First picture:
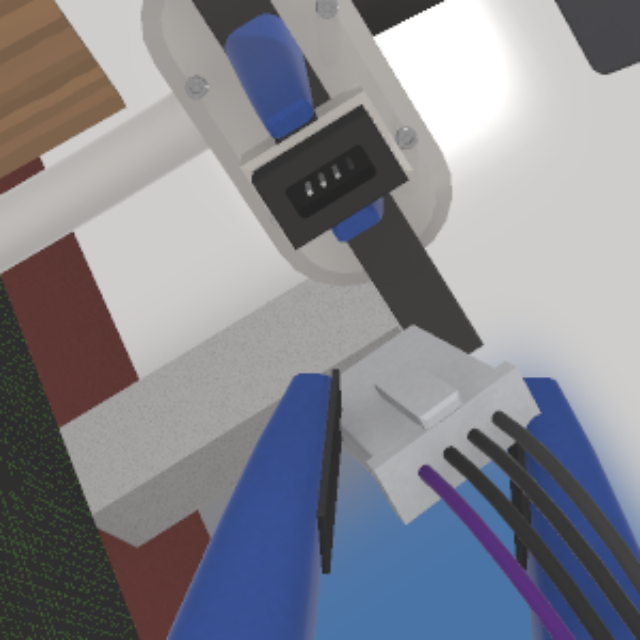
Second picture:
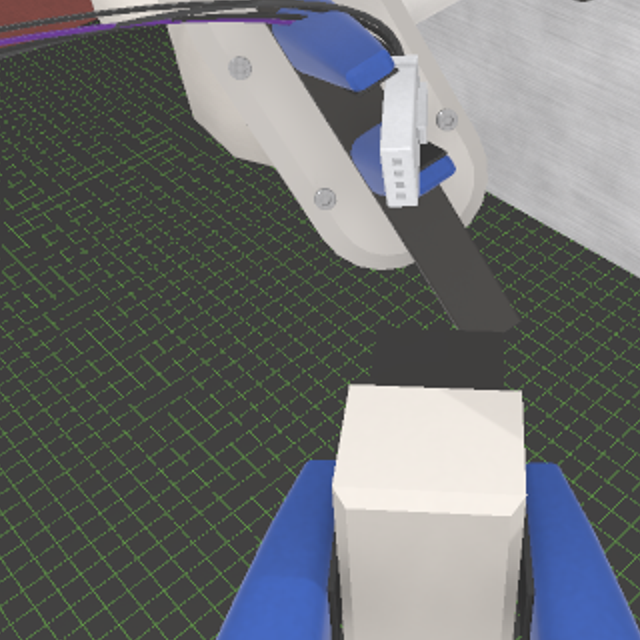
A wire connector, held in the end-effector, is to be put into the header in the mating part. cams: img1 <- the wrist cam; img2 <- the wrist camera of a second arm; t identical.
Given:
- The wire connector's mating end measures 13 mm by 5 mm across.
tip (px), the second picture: (399, 179)
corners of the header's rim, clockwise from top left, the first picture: (283, 190), (359, 142), (379, 173), (302, 221)
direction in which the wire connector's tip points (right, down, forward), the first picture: [-0.34, -0.04, 0.94]

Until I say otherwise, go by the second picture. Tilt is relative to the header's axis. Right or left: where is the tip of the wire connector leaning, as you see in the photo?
right

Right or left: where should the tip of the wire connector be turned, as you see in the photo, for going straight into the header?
left

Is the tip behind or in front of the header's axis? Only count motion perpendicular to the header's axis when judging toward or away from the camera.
behind
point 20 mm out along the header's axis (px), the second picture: (445, 290)
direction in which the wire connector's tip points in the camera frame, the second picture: [-0.03, 0.78, -0.63]
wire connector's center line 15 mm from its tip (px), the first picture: (431, 422)
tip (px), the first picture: (373, 378)

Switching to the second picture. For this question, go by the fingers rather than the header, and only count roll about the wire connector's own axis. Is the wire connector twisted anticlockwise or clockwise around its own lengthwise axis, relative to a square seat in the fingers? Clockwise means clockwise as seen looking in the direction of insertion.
anticlockwise

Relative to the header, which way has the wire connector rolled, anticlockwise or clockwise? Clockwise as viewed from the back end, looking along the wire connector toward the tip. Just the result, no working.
clockwise

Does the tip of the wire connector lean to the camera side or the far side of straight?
It leans to the far side, by 16°.
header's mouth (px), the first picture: (331, 182)
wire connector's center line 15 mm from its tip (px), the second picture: (403, 114)
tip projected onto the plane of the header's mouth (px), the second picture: (362, 427)
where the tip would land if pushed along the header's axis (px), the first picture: (336, 241)
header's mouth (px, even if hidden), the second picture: (438, 402)
